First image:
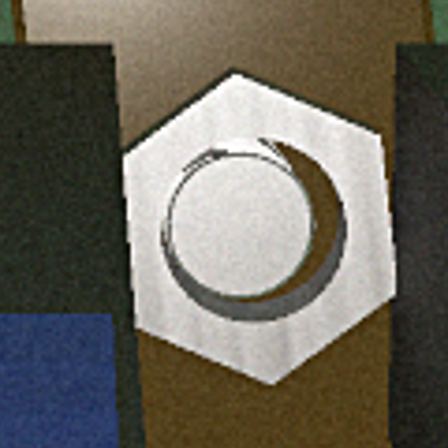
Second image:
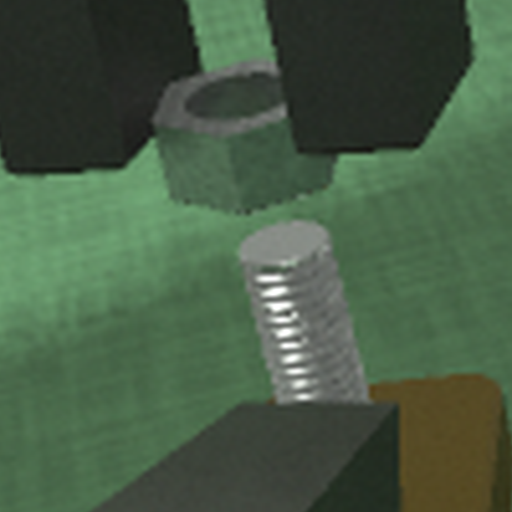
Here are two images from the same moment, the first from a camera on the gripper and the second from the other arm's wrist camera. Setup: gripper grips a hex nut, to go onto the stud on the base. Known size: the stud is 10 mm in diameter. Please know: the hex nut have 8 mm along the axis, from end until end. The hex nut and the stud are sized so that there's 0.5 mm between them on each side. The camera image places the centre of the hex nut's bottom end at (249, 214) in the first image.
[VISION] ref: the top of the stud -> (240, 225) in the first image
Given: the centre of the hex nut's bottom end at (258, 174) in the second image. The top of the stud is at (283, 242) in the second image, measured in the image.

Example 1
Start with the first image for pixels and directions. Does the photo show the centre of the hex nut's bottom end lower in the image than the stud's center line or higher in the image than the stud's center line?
higher
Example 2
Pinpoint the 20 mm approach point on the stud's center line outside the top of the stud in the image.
(259, 266)
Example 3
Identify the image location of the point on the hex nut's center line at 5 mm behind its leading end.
(251, 223)
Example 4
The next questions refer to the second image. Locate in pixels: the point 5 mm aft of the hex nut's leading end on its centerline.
(247, 128)
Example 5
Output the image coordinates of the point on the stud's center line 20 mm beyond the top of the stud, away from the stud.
(236, 62)
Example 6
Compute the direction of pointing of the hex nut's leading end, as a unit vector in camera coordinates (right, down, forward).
[0.10, 0.82, 0.56]
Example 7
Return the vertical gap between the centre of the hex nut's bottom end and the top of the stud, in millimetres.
8.7
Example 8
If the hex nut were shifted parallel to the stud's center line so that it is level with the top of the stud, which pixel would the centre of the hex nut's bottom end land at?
(277, 250)
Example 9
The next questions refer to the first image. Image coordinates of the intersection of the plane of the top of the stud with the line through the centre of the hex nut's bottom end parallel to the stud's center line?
(241, 199)
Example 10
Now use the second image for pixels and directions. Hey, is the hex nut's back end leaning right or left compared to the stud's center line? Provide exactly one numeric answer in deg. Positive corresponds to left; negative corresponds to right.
-2
